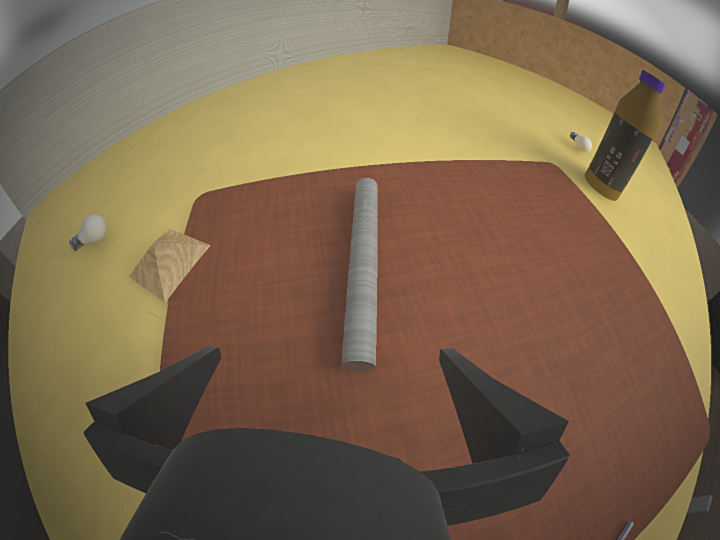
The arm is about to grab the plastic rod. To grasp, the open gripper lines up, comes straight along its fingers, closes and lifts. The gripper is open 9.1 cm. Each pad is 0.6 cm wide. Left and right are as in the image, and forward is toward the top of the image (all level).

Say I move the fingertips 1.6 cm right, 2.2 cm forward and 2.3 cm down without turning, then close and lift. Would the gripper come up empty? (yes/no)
no

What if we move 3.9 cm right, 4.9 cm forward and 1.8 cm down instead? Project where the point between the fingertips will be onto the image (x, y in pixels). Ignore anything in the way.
[406, 281]

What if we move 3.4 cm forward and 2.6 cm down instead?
[334, 312]

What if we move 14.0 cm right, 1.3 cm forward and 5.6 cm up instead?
[662, 249]

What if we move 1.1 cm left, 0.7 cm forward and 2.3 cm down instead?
[309, 359]
